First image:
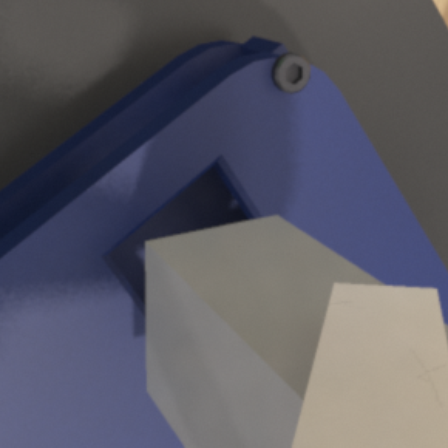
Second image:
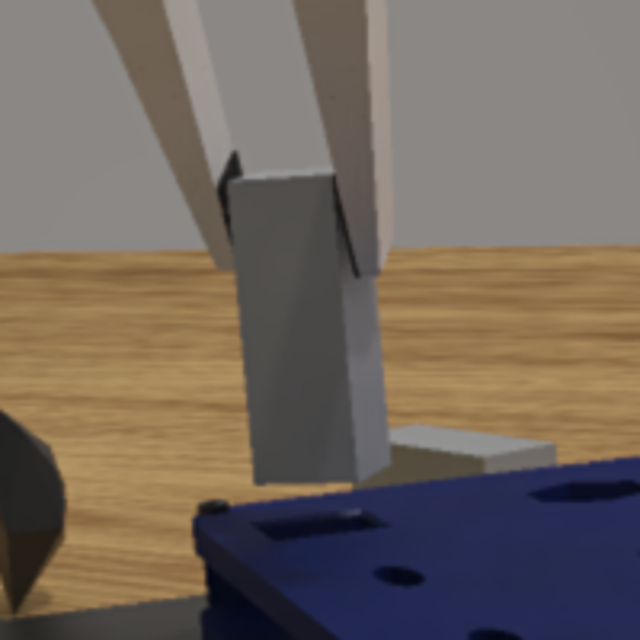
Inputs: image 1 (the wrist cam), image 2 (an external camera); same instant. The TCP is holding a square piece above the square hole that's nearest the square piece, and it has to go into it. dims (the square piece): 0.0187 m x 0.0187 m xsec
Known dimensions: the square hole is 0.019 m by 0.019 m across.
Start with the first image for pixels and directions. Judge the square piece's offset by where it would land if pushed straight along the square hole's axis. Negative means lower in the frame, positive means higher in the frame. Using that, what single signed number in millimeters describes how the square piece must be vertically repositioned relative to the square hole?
+2 mm
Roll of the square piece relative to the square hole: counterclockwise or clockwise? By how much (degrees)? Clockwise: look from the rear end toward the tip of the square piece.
clockwise, 32°
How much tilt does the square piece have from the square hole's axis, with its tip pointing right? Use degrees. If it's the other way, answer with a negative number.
0
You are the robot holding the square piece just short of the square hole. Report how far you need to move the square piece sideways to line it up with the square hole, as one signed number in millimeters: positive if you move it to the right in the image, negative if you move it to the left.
+2 mm
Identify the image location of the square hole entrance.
(201, 258)
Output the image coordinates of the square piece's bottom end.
(214, 298)
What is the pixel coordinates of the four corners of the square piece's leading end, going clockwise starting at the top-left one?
(145, 241), (277, 214), (278, 352), (146, 390)
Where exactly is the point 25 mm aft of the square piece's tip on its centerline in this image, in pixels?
(301, 383)
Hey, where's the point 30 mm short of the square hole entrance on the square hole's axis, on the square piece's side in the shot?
(297, 345)
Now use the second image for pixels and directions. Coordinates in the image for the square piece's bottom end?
(323, 474)
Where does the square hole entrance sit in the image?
(319, 524)
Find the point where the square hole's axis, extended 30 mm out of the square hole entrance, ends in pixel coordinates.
(304, 352)
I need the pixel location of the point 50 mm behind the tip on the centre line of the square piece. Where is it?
(298, 185)
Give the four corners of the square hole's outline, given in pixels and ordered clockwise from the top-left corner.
(254, 522), (359, 510), (386, 526), (278, 539)
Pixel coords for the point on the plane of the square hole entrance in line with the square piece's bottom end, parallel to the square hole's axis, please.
(327, 526)
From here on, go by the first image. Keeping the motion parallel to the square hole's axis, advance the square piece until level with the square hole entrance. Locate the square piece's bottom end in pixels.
(190, 275)
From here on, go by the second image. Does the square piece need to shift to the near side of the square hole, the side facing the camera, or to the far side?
far
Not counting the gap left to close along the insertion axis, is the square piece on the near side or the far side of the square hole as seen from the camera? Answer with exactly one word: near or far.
near
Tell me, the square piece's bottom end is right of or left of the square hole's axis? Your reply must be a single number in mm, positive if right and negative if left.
1
